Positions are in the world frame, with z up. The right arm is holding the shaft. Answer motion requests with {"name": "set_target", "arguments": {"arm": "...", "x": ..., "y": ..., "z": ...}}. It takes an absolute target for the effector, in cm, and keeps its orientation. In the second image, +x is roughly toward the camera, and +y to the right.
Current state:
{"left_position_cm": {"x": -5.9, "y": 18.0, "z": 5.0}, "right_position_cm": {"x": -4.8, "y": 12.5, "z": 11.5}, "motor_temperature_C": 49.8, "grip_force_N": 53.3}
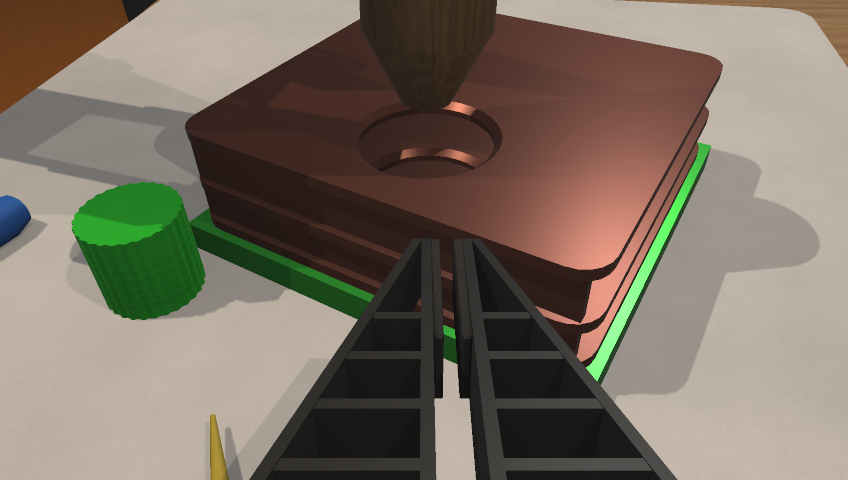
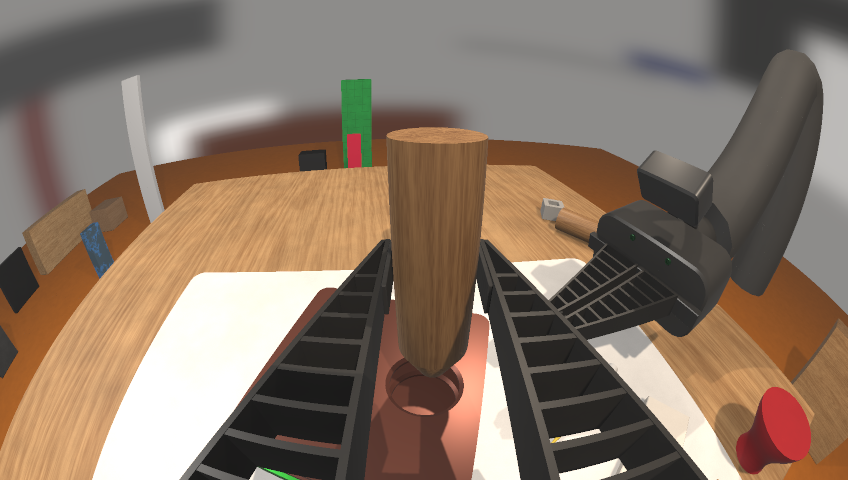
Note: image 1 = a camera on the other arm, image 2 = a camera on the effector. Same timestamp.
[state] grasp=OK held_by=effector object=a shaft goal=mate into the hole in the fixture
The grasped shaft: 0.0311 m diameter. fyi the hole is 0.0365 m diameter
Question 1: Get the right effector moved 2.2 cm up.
{"name": "set_target", "arguments": {"arm": "right", "x": -4.8, "y": 12.5, "z": 13.7}}
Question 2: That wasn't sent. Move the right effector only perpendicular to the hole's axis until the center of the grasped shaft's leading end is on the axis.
{"name": "set_target", "arguments": {"arm": "right", "x": -4.7, "y": 12.2, "z": 11.5}}
